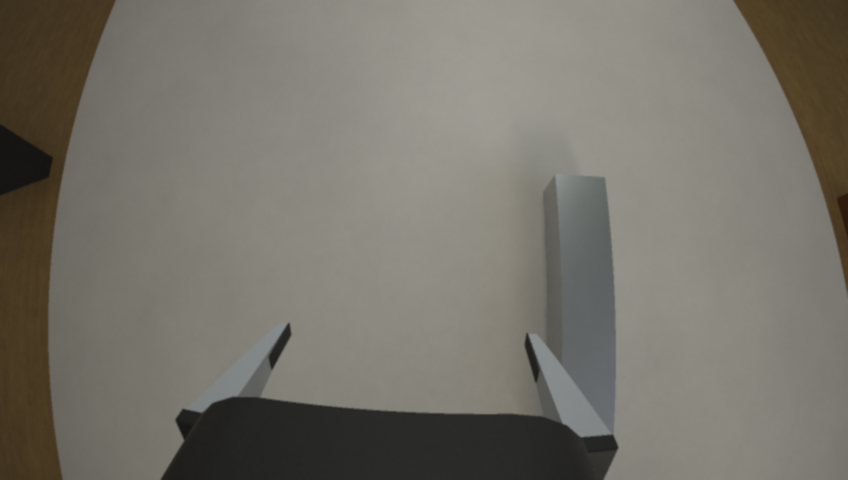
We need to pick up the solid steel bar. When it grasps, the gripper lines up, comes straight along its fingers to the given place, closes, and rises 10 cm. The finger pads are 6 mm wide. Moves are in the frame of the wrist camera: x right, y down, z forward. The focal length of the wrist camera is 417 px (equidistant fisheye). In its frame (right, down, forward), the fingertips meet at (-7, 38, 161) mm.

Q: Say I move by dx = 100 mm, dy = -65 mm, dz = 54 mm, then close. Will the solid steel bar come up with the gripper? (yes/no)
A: no

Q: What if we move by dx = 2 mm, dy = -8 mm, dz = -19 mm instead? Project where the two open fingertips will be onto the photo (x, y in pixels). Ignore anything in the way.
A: (278, 317) and (542, 329)

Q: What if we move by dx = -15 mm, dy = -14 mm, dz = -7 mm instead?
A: (250, 296) and (492, 308)
